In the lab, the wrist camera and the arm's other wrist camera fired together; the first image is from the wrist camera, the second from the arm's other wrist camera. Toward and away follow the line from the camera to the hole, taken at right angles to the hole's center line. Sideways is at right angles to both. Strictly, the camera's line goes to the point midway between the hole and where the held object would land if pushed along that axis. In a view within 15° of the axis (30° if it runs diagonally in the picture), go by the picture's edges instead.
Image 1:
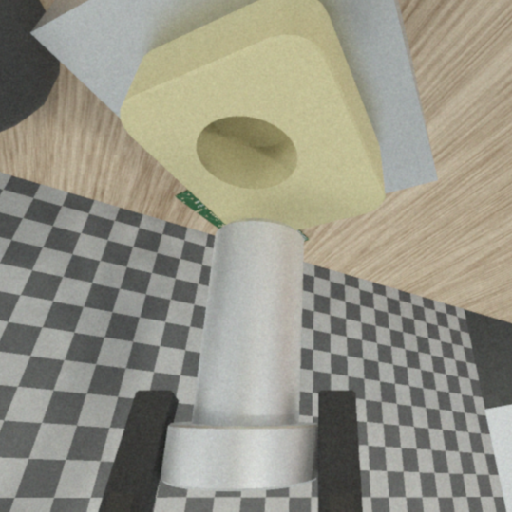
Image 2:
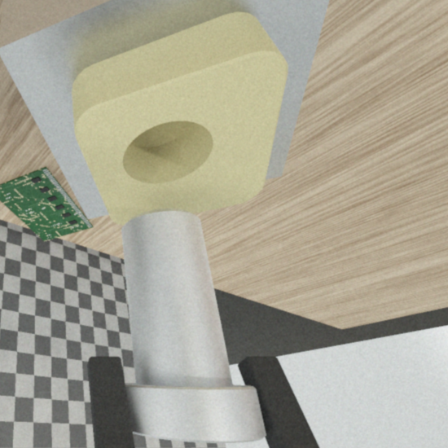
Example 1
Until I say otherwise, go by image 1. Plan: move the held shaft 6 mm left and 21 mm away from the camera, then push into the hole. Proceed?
Not yet. That move goes the wrong way. Swing the held shaft's back end 9.5 deg towards the camera, pivoting on its leading end. Move the held shaft 6 mm left and 21 mm towards the camera. Then push it straight in.
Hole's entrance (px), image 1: (247, 156)
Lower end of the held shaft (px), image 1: (260, 234)
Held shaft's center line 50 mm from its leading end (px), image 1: (247, 413)
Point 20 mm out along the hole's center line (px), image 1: (239, 214)
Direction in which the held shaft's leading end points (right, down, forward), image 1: [0.01, -0.92, 0.40]
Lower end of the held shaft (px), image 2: (159, 222)
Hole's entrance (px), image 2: (166, 155)
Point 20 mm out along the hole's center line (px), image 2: (180, 205)
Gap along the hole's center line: 11 mm
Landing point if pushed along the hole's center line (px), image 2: (153, 197)
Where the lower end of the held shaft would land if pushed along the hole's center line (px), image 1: (263, 204)
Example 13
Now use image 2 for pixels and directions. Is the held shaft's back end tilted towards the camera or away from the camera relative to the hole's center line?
Away
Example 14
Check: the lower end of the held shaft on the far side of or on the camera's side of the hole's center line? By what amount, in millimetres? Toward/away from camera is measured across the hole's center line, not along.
Far side, 20 mm
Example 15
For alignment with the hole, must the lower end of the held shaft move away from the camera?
No
